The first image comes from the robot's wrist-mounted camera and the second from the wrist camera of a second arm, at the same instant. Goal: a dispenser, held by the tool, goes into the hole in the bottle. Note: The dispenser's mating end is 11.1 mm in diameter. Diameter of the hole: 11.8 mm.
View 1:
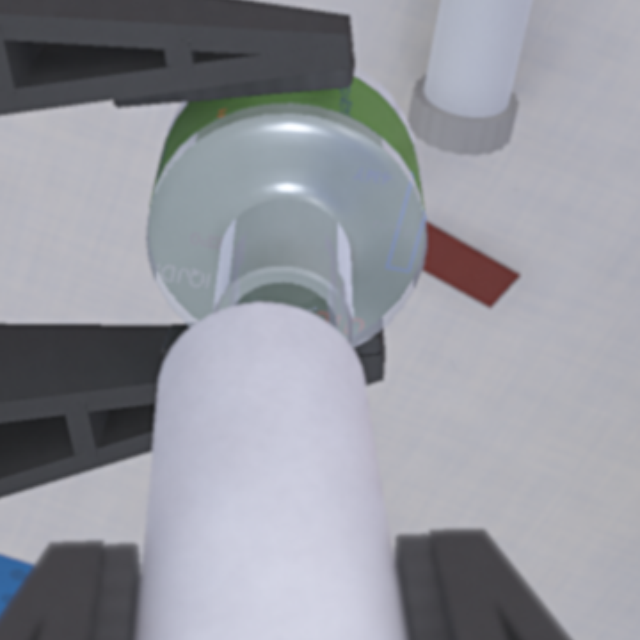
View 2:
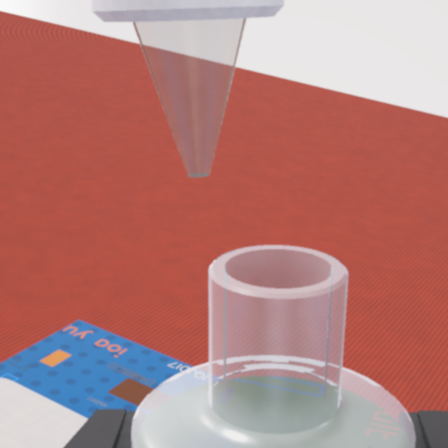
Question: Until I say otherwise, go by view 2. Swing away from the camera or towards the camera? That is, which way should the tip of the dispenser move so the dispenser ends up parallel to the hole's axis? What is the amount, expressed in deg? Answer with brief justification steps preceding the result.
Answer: If it were straight, the dispenser would be seen about 75° from end-on
It's seen about 79° from end-on
Its back end leans 79 - 75 = 4° away from the camera, so its tip points towards the camera
=> 4° away

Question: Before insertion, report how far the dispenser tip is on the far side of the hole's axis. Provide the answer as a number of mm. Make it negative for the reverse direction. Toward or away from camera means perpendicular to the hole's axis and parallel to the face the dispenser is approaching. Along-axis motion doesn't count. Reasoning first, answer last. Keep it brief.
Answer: View 2: tip at [198, 175], hole at [278, 267]
View 1: tip at [258, 312], hole at [282, 330]
Let g be the gap along the axis, d the offset away from view 2's camera, and s the offset to the right in view 2
s ≈ -8.6 mm
In view 2 it looks 9.2 mm out along the axis: 0.93 g + 0.36 d + 0.02 s = 9.2
In view 1 it looks -2.4 mm across the axis (right is positive): 0.98 d + 0.19 s = -2.4
Solving: g = 10.4 mm, d = -0.8 mm
=> -0.8

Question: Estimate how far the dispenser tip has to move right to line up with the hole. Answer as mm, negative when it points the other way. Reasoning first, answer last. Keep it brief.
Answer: Tip at [198, 175], hole at [278, 267]
Gap along the axis ≈ 10.3 mm
Pushed straight in, it lands at [199, 268]
Its miss has a component of 79.3 px left
Scale that way ≈ 9.27 px/mm
Offset = 79.3 / 9.27 = 8.6 mm
=> 8.6

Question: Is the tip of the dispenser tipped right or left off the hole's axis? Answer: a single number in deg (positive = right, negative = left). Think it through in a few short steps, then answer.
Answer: Tip at [198, 175]
10 mm back along its center line: [192, 75]
If it were straight, that would be at [198, 75]
The difference has a component of 5.4 px left
At about 10.2 px/mm, that's 5.4 / 10.2 = 0.5 mm
Its back end leans asin(0.5 / 10) = 3° that way, so its tip points right
=> 3
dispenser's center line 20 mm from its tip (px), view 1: [262, 417]
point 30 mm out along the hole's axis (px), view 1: [275, 504]
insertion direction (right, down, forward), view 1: [0.05, -0.52, 0.85]
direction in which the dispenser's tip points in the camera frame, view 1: [0.00, -0.47, 0.88]
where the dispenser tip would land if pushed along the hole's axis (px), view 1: [262, 261]

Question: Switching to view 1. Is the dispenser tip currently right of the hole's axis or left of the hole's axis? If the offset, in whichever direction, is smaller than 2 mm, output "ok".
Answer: left

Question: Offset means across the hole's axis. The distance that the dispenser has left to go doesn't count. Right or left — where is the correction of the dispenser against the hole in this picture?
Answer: Right
